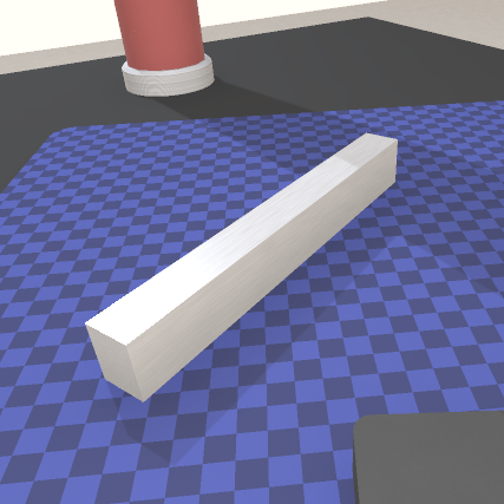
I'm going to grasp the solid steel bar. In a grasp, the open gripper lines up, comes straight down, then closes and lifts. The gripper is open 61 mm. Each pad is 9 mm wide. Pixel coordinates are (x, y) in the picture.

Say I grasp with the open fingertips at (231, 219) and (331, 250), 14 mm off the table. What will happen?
It's held firmly, and lifts cleanly.
